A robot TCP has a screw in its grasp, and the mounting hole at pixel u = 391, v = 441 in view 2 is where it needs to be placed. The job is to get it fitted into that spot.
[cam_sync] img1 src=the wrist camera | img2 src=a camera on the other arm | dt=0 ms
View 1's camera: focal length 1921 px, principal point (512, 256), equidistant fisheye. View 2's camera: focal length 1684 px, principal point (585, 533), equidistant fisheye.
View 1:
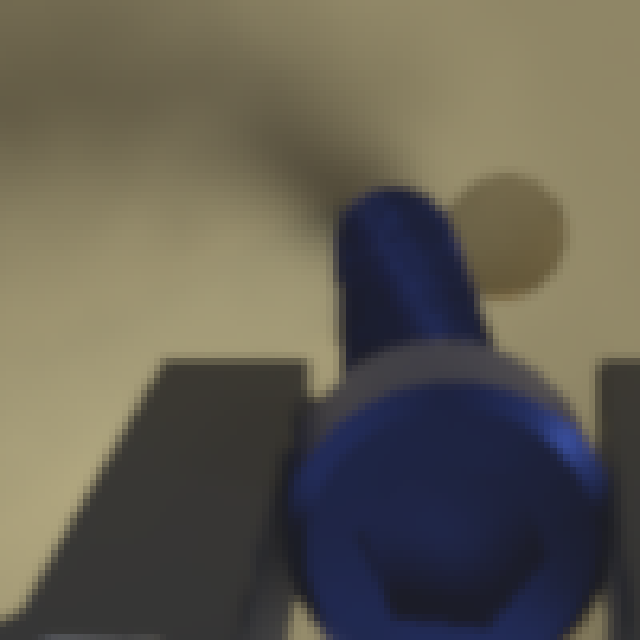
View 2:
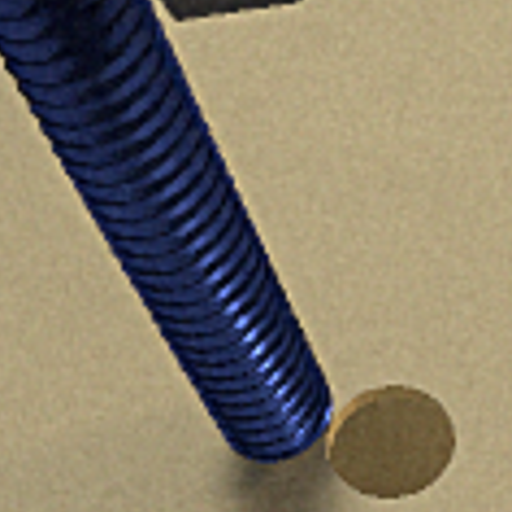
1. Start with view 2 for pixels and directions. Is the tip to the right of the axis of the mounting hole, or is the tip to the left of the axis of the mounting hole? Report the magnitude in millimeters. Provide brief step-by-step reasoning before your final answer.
Tip at (277, 414), mounting hole at (391, 441)
Gap along the axis ≈ 2.5 mm
Pushed straight in, it lands at (281, 427)
Its miss has a component of 103.9 px to the left
Scale that way ≈ 10.04 px/mm
Offset = 103.9 / 10.04 = 10.3 mm
So: left, 10.3 mm
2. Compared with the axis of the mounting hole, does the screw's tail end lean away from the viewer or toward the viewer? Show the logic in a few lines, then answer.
Tip at (277, 414)
50 mm back along its center line: (96, 69)
If it were straight, that would be at (187, 72)
The difference has a component of 29.6 px away from the viewer
At about 9.63 px/mm, that's 29.6 / 9.63 = 3.1 mm
Its tail end leans asin(3.1 / 50) = 4° that way, so its tip points toward the viewer
So: away
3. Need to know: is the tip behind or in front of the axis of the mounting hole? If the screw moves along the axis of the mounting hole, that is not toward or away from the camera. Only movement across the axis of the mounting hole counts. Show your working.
View 2: tip at (277, 414), mounting hole at (391, 441)
View 1: tip at (395, 243), mounting hole at (503, 237)
Let g be the gap along the axis, d the offset away from view 2's camera, and s the offset to the right in view 2
s ≈ -10.3 mm
In view 2 it looks 4.5 mm out along the axis: 0.5 g + 0.87 d + 0.05 s = 4.5
In view 1 it looks -7.3 mm out along the axis: 0.32 g - 0.84 d + 0.43 s = -7.3
Solving: g = 2.5 mm, d = 4.4 mm
So: behind
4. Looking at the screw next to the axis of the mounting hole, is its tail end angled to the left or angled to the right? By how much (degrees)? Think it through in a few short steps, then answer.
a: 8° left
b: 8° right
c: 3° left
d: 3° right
Tip at (277, 414)
50 mm back along its center line: (96, 69)
If it were straight, that would be at (187, 72)
The difference has a component of 90.7 px to the left
At about 13.31 px/mm, that's 90.7 / 13.31 = 6.8 mm
Its tail end leans asin(6.8 / 50) = 8° that way, so its tip points to the right
So: a
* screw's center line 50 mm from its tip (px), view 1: (423, 395)
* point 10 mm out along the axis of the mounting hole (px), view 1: (529, 260)
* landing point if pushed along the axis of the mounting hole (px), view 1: (390, 237)
